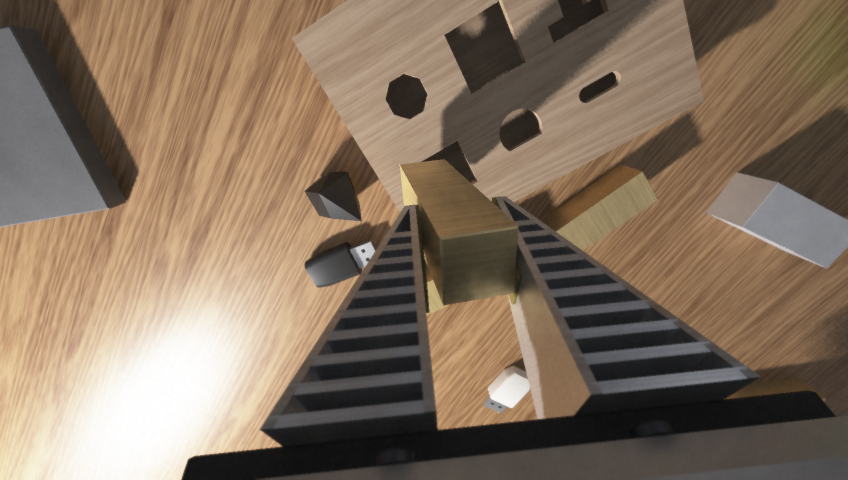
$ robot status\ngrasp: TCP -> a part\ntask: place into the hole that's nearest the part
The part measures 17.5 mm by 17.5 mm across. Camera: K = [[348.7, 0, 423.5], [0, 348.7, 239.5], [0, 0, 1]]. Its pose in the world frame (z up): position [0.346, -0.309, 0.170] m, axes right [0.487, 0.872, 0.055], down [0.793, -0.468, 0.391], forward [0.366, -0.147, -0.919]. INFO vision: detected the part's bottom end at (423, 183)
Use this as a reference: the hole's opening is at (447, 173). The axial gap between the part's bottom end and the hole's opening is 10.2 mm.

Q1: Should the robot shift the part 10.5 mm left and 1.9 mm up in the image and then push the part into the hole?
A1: Not yet. That move goes the wrong way. Tilt the part's tail end 8° left and 2° up in the image, pivoting on its leading end. Turn it 25° counterclockwise, as seen from its tail end. Move the part 10.5 mm right and 1.9 mm up in the image. Then push it straight in.

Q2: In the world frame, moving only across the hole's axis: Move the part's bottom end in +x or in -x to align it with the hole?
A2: +x

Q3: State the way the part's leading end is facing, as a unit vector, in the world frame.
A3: [-0.10, -0.10, -0.99]

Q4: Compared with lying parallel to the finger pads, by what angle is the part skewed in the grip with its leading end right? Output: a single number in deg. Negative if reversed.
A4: -7

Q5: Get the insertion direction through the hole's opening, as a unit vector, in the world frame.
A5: [0.00, 0.00, -1.00]

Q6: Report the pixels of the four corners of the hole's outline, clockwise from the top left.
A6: (416, 164), (457, 140), (477, 181), (438, 203)

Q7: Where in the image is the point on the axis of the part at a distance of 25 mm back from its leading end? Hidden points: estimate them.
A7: (437, 204)

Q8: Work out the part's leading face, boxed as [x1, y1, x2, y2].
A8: [400, 160, 445, 206]

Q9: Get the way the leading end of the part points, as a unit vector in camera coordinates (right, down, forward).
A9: [-0.19, -0.42, 0.89]

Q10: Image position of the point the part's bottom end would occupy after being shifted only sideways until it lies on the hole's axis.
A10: (450, 178)

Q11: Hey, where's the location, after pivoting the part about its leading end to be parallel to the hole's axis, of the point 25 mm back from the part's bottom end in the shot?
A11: (427, 202)

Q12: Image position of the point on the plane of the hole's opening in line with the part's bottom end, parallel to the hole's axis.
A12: (422, 177)
